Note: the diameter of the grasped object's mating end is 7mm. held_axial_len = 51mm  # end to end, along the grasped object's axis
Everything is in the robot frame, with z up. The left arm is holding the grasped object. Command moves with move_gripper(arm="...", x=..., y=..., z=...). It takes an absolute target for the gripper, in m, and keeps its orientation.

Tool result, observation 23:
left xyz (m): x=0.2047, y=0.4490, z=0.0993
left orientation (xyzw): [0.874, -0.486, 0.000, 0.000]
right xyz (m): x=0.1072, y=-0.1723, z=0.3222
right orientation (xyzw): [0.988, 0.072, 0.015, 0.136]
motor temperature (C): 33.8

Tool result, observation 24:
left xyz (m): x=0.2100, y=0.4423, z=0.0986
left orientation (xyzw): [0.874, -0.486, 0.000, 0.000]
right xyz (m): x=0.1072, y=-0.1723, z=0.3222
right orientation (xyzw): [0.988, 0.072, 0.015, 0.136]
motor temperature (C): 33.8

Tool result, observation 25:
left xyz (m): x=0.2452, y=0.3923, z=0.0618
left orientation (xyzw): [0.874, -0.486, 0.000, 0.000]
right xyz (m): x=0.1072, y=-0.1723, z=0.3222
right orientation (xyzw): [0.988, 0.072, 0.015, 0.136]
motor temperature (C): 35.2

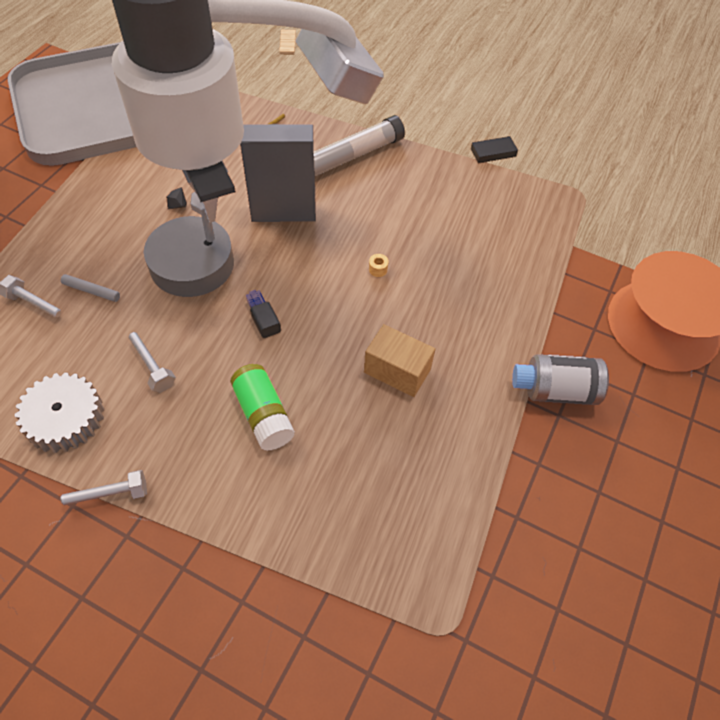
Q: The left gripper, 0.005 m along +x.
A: move_gripper(arm="left", x=0.2502, y=0.3923, z=0.0618)
